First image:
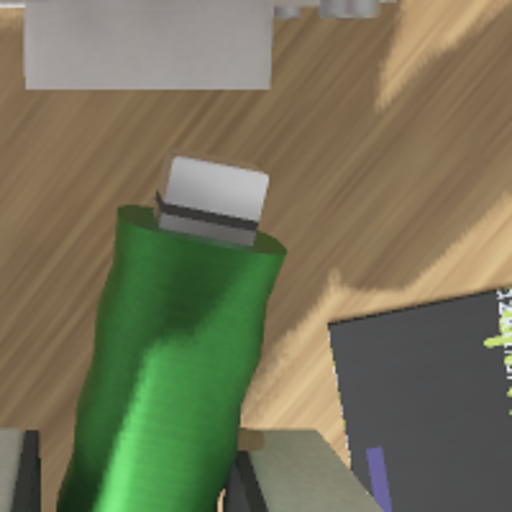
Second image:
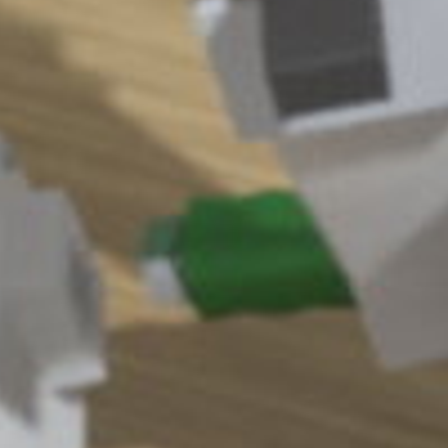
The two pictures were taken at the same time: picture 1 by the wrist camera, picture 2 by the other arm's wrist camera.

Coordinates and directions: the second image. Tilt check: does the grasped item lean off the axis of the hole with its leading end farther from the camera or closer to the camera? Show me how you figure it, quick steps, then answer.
If it were straight, the grasped item would be seen about 79° from end-on
It's seen about 70° from end-on
Its back end leans 79 - 70 = 9° closer to the camera, so its leading end points farther from the camera
So: Farther
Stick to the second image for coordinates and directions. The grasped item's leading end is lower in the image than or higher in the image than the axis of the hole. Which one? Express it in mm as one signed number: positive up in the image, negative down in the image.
1.0
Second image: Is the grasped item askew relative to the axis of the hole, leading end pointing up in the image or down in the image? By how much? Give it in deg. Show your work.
Leading end at x=152, y=262
20 mm back along its center line: x=307, y=249
If it were straight, that would be at x=310, y=232
The difference has a component of 16.6 px down in the image
At about 7.63 px/mm, that's 16.6 / 7.63 = 2.2 mm
Its back end leans asin(2.2 / 20) = 6° that way, so its leading end points up in the image
So: 6° up
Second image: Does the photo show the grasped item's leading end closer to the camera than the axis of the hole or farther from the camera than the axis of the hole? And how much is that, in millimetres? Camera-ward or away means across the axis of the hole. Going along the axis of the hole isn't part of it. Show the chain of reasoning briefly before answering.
The second image: leading end at x=152, y=262, hole at x=82, y=284
The first image: leading end at x=216, y=159, hole at x=143, y=82
Let g be the gap along the axis, d the offset away from the second image's camera, and s the offset downward in the second image
s ≈ -1.0 mm
In the second image it looks 8.7 mm out along the axis: 0.98 g + 0.22 d = 8.7
In the first image it looks 6.5 mm across the axis (right is positive): 0.72 d - 0.7 s = 6.5
Solving: g = 7.1 mm, d = 8.1 mm
So: 8.1 mm farther
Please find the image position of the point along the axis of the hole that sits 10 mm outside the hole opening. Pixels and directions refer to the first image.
x=142, y=201
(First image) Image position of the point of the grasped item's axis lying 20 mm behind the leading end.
x=168, y=368
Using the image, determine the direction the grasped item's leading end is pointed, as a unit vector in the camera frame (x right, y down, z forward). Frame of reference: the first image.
[0.20, -0.96, -0.21]
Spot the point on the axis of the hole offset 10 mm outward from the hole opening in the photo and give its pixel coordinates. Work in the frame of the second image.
x=165, y=268
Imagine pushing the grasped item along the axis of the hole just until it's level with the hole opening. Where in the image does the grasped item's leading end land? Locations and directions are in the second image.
x=95, y=273
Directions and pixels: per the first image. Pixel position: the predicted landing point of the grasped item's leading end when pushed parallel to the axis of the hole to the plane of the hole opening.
x=218, y=79
